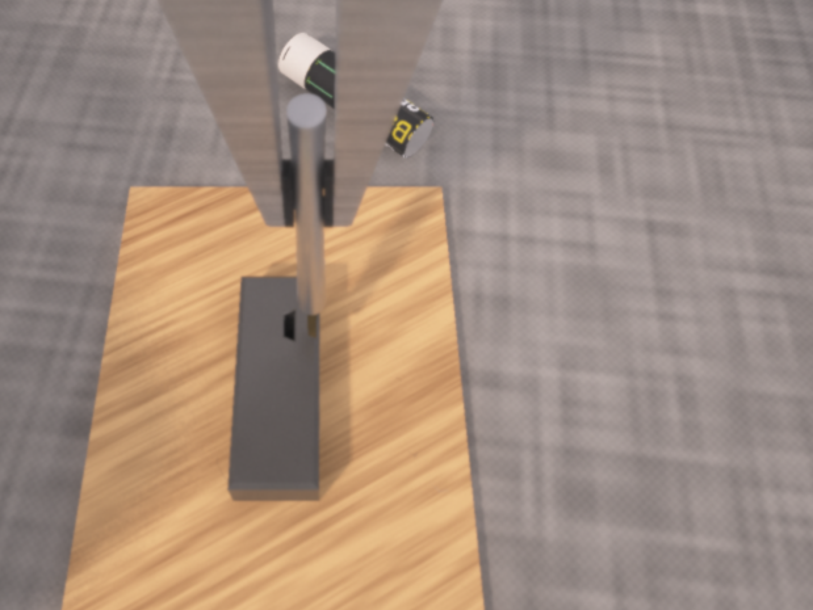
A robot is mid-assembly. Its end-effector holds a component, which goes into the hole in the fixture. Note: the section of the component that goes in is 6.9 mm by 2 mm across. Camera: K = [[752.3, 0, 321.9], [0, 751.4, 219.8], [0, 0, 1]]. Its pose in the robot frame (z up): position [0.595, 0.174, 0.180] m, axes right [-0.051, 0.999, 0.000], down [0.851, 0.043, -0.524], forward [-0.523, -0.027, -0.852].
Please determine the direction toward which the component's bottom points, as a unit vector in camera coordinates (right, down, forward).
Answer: [0.00, 0.64, 0.76]
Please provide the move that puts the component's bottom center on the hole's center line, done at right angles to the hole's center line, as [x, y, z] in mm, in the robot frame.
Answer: [-1.1, -5.5, 0.0]
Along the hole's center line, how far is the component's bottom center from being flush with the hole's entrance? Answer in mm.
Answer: 3 mm
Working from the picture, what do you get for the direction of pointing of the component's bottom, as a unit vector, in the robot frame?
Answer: [0.15, 0.01, -0.99]
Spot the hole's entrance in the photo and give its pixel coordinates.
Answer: [289, 324]
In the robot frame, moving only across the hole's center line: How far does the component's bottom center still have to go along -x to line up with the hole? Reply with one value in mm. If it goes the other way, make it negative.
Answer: 1
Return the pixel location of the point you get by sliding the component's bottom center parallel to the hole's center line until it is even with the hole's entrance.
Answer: [312, 330]
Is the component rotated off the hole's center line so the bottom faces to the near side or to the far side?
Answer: Near side
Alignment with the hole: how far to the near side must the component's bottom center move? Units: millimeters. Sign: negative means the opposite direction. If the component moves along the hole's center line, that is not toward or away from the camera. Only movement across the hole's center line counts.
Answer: -2
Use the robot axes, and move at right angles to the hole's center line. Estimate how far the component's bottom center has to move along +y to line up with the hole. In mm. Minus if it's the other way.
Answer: -6
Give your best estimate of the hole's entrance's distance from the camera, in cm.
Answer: 17.8 cm
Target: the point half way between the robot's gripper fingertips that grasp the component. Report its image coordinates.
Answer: [309, 218]
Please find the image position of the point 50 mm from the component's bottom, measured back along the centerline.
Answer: [308, 177]
